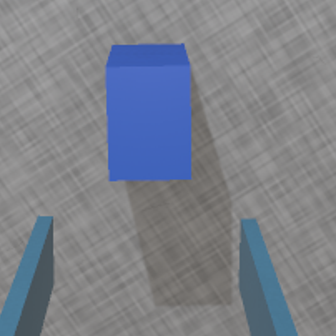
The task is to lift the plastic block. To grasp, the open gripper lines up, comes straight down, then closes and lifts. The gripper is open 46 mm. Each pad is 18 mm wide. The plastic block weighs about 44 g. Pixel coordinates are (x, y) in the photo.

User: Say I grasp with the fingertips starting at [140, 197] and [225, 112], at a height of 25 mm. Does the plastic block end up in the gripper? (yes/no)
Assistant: no
